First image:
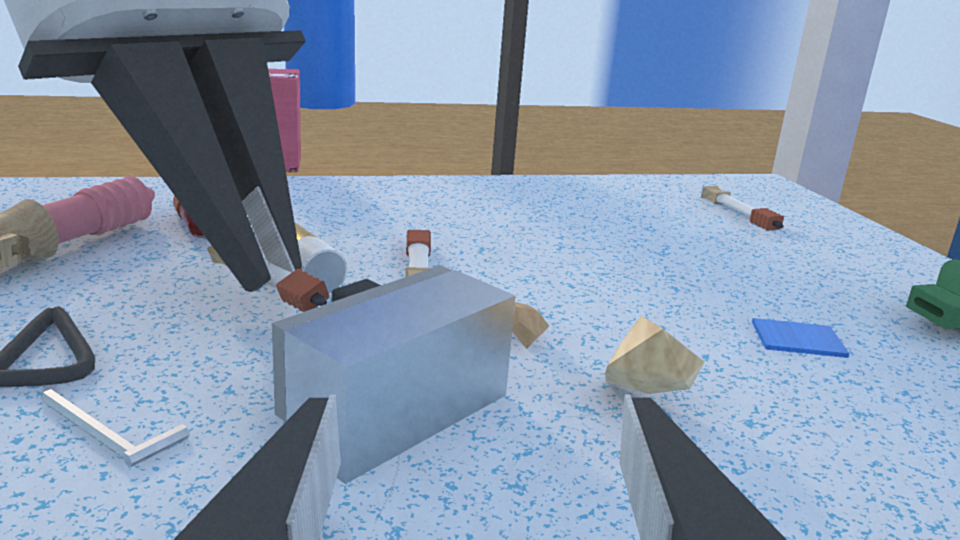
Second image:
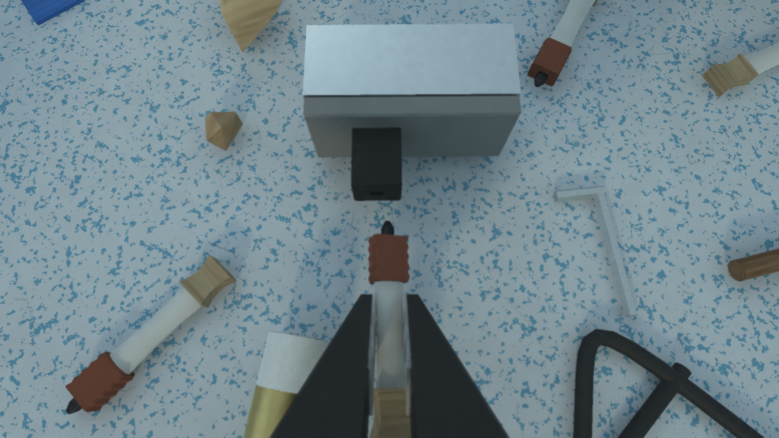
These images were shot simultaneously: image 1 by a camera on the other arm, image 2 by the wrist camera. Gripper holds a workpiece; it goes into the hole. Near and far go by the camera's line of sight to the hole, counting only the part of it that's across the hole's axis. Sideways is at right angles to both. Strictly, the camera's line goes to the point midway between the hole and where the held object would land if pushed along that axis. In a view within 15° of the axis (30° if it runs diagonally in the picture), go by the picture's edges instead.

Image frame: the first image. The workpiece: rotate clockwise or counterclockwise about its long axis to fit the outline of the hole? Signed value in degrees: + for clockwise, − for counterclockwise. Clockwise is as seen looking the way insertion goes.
-20

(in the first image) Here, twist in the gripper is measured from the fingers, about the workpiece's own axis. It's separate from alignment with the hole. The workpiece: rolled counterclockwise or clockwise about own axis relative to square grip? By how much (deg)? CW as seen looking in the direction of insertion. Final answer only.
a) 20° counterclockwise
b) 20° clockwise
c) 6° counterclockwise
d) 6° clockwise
b

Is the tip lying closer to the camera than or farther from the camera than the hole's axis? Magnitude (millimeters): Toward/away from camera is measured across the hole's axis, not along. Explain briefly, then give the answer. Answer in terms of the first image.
The first image: tip at (325, 303), hole at (349, 303)
The second image: tip at (387, 221), hole at (377, 193)
Let g be the gap along the axis, d the offset away from the first image's camera, and s the offset downward in the first image
s ≈ 3.9 mm
In the first image it looks 7.3 mm out along the axis: 0.72 g - 0.69 d + 0.01 s = 7.3
In the second image it looks 9.1 mm out along the axis: 0.93 g + 0.22 d + 0.28 s = 9.1
Solving: g = 8.9 mm, d = -1.2 mm
So: Closer, 1.2 mm

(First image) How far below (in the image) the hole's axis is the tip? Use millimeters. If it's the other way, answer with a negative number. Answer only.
3.9
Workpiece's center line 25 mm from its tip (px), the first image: (281, 280)
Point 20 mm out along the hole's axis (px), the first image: (313, 284)
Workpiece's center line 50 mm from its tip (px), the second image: (391, 384)
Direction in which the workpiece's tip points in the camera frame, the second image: [-0.02, -0.95, 0.32]
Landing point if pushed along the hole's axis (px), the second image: (387, 195)
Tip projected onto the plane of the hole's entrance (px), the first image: (341, 311)

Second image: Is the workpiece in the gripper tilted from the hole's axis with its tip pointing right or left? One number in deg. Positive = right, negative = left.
-1

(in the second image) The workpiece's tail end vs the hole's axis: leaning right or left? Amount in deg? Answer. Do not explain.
Right, 1°

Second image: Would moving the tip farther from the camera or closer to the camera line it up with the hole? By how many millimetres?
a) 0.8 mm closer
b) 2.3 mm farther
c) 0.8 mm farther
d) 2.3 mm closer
d
